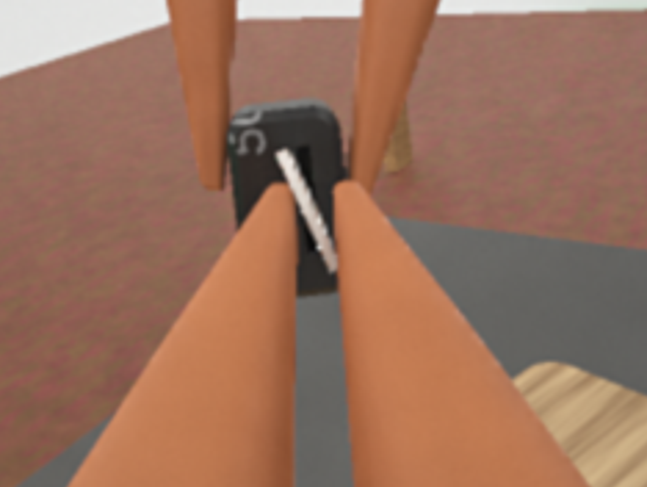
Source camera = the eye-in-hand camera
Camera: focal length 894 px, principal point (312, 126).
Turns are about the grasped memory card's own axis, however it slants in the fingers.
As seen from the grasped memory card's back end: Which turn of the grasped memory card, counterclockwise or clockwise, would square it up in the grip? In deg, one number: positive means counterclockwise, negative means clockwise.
-23
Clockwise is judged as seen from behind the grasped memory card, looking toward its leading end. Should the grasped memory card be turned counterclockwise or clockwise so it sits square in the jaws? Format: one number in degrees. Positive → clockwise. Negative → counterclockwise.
23
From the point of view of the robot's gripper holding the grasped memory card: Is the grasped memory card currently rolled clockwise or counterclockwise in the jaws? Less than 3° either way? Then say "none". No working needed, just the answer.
counterclockwise
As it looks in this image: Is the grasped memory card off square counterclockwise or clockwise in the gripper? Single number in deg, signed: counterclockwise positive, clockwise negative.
23
